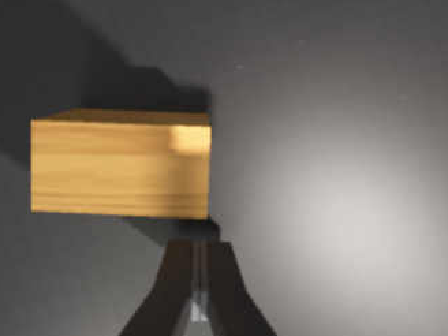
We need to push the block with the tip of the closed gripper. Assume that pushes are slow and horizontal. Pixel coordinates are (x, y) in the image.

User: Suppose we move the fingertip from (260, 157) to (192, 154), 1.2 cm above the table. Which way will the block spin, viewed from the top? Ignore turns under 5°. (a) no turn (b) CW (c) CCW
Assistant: a
